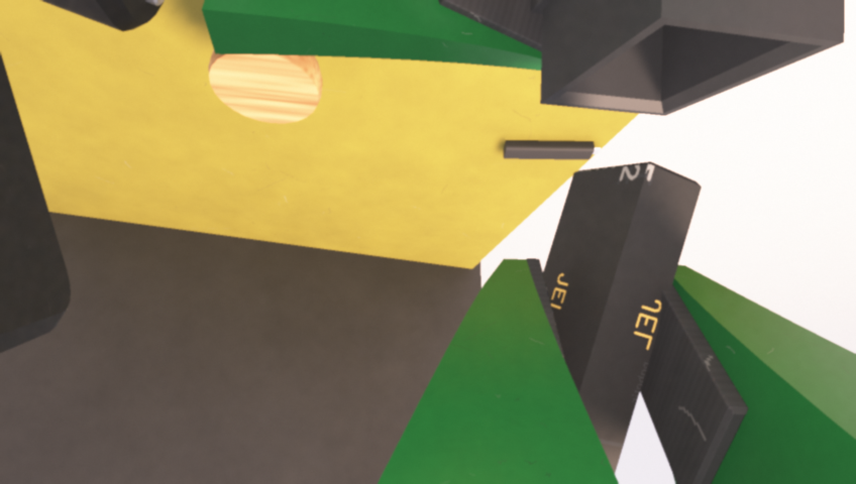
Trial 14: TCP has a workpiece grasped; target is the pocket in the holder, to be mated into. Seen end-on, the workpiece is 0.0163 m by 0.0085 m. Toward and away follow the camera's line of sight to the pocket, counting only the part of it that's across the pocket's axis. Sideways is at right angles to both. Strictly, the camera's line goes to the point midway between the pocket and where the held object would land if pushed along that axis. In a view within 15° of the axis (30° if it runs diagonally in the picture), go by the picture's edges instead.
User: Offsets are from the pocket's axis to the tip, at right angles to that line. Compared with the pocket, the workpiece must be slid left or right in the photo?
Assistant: Right
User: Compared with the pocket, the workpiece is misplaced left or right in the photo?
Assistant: Left
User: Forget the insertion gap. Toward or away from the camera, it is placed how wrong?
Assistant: Too far away from the camera
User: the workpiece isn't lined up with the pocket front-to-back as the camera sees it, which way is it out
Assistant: back, away from the camera
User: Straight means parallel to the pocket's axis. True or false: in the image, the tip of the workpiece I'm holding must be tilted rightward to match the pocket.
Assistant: False
